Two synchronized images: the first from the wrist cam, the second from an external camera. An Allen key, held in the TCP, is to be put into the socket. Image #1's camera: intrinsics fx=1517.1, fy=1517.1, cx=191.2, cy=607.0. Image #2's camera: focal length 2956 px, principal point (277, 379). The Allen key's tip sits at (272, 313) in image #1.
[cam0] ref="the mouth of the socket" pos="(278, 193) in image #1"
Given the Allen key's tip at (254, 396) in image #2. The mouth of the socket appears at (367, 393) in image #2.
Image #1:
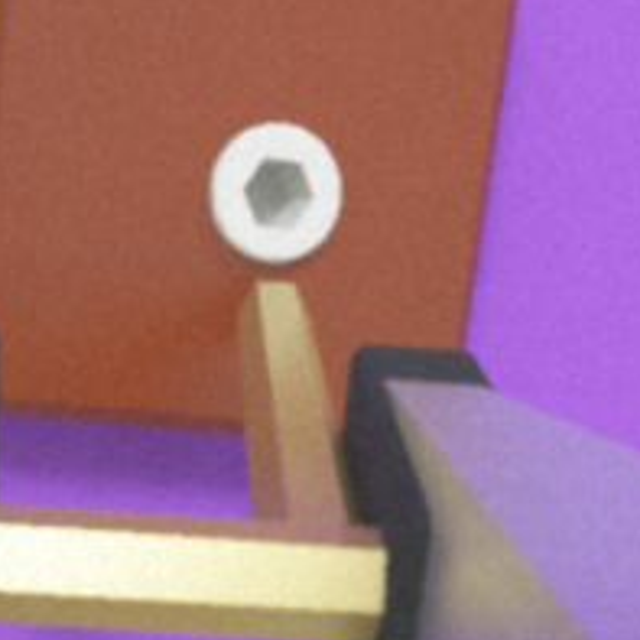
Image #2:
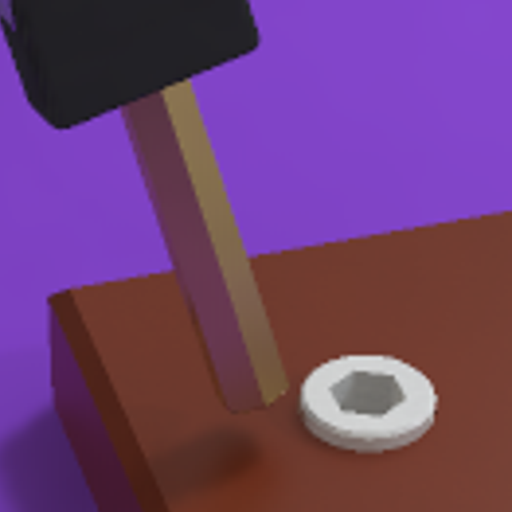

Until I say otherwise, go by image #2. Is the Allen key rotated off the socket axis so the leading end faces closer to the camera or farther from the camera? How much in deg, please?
closer, 8°

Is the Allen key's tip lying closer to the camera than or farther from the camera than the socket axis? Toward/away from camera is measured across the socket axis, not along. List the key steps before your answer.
Image #2: leading end at (254, 396), socket at (367, 393)
Image #1: leading end at (272, 313), socket at (278, 193)
Let g be the gap along the axis, d the offset away from image #2's camera, and s the offset to the right in image #2
s ≈ -10.4 mm
In image #2 it looks -0.7 mm out along the axis: 0.79 g + 0.61 d + 0.01 s = -0.7
In image #1 it looks -1.2 mm out along the axis: 0.3 g - 0.83 d + 0.48 s = -1.2
Solving: g = 2.2 mm, d = -3.8 mm
Answer: closer

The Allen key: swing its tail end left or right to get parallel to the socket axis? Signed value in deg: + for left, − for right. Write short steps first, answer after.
Leading end at (254, 396)
20 mm back along its center line: (191, 206)
If it were straight, that would be at (255, 216)
The difference has a component of 65.3 px left
At about 11.36 px/mm, that's 65.3 / 11.36 = 5.7 mm
Its tail end leans asin(5.7 / 20) = 17° that way, so its leading end points right
Answer: -17

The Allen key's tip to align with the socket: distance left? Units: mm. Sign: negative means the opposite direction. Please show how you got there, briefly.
Leading end at (254, 396), socket at (367, 393)
Gap along the axis ≈ 2.3 mm
Pushed straight in, it lands at (254, 415)
Its miss has a component of 112.7 px left
Scale that way ≈ 10.8 px/mm
Offset = 112.7 / 10.8 = 10.4 mm
Answer: -10.4

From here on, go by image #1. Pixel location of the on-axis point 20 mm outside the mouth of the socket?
(351, 188)

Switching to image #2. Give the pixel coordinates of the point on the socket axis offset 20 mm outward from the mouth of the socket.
(373, 215)

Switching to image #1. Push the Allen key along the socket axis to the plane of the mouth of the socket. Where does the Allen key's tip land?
(265, 311)
